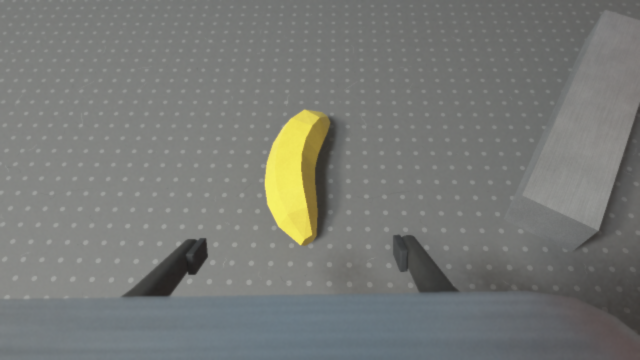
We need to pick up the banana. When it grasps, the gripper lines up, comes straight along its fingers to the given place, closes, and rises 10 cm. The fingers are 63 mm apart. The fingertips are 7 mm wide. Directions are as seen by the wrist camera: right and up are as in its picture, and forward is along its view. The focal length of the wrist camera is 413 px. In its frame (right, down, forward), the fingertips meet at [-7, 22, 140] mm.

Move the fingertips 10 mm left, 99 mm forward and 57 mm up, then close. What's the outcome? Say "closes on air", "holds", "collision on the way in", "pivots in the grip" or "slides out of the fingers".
closes on air

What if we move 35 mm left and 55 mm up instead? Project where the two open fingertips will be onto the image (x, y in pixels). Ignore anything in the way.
[104, 85] and [288, 80]

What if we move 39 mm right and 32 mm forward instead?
[322, 234] and [473, 232]

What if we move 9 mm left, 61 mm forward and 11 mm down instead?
[222, 249] and [352, 247]

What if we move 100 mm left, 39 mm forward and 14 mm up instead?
[1, 199] and [144, 196]

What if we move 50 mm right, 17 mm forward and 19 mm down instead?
[351, 290] and [517, 287]

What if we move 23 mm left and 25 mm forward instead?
[168, 236] and [325, 233]

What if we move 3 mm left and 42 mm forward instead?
[226, 231] and [369, 229]

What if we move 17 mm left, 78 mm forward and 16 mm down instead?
[216, 253] and [335, 251]
